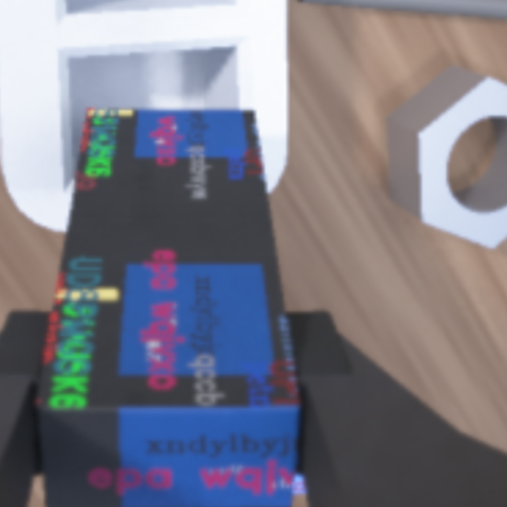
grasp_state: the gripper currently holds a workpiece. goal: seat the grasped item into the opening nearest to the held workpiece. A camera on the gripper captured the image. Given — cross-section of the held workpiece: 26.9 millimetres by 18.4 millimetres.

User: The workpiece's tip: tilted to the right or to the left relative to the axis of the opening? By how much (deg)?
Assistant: Right, 13 degrees

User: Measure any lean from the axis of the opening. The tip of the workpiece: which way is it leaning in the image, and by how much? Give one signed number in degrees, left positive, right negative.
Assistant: -13°

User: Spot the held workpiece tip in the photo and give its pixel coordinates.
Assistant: (171, 158)

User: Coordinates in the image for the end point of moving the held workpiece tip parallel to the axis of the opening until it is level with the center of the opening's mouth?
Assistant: (155, 142)

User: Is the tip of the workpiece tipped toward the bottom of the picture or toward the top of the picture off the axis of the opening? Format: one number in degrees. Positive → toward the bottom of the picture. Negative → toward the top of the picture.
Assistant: -12

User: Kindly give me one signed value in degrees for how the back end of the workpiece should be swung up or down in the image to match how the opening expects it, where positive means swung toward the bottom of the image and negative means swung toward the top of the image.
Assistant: -12°

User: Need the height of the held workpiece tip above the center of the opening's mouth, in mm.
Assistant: 11.9 mm

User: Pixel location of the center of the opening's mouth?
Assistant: (158, 114)

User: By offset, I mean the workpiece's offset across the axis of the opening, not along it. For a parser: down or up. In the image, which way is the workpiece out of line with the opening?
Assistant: down

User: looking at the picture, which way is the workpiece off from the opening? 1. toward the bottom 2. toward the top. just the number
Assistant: 1

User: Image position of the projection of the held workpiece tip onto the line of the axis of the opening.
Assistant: (174, 129)

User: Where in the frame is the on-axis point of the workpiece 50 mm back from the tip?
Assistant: (169, 337)
